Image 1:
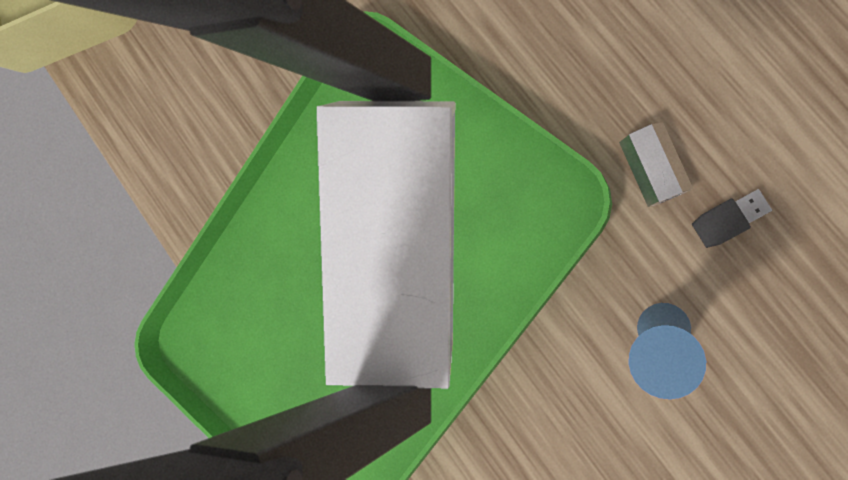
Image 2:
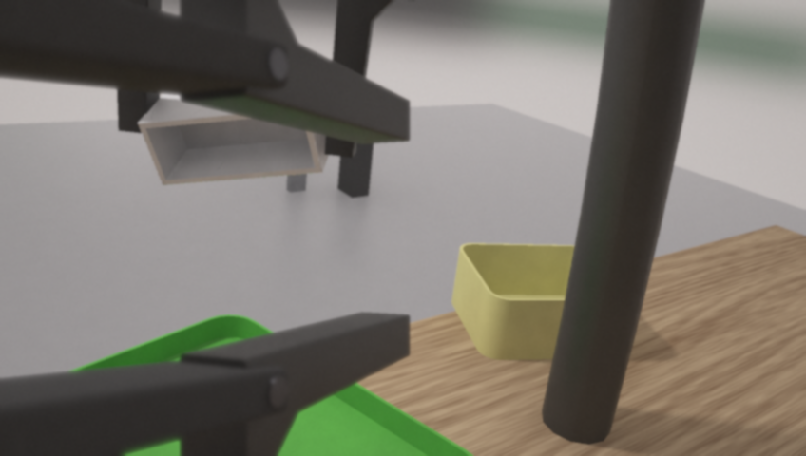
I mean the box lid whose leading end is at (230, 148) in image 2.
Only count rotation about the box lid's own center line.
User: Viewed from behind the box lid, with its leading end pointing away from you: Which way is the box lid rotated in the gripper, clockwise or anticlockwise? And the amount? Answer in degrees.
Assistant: clockwise, 13 degrees

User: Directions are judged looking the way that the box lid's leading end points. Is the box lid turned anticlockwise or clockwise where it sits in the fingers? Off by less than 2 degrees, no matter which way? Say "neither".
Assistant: clockwise

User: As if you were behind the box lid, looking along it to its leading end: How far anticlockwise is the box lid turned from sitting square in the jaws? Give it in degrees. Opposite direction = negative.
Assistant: -13
